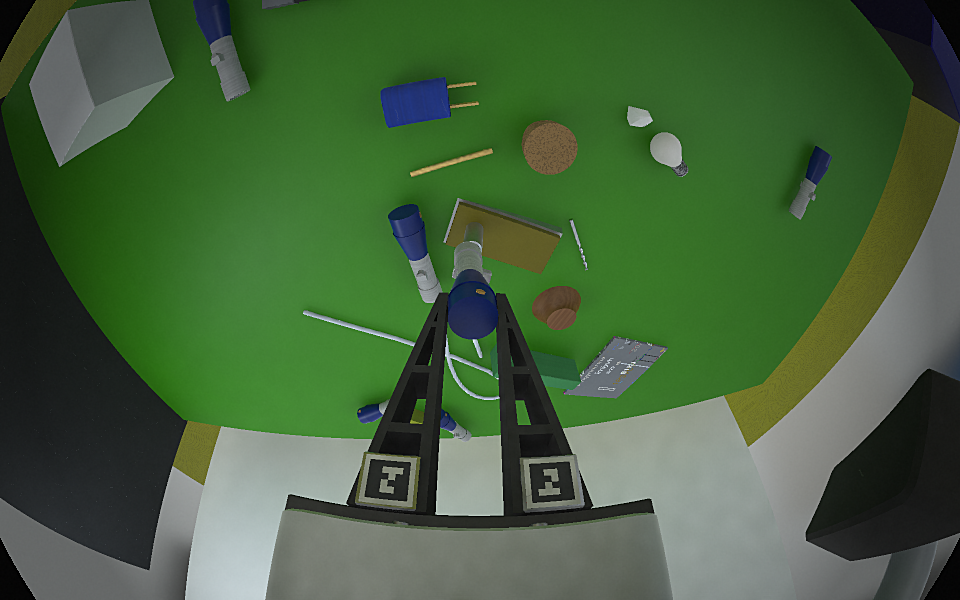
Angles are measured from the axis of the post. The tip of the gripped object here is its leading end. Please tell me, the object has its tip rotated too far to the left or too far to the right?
Too far to the left.
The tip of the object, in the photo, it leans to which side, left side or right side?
left
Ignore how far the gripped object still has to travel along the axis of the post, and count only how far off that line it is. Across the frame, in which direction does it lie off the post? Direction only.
left
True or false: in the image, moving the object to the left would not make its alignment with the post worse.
False
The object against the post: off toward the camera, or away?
away
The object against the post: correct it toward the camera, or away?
toward the camera
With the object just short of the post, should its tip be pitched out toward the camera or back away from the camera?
Out toward the camera
